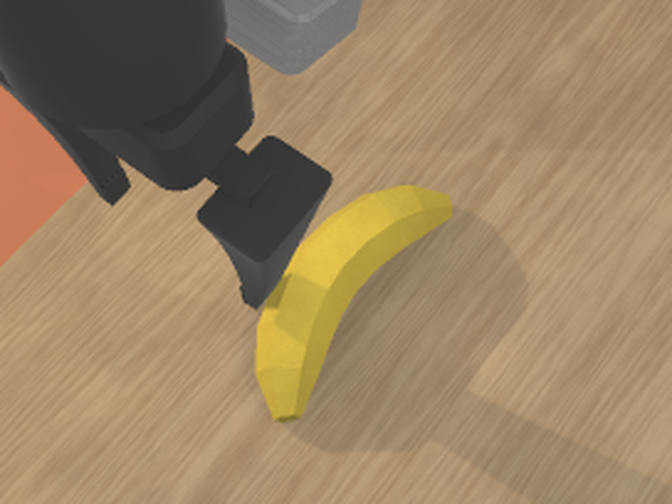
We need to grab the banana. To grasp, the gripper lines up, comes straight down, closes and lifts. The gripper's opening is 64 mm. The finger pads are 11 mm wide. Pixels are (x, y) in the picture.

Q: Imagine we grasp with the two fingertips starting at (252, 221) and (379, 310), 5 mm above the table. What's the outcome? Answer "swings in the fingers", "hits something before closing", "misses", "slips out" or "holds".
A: holds
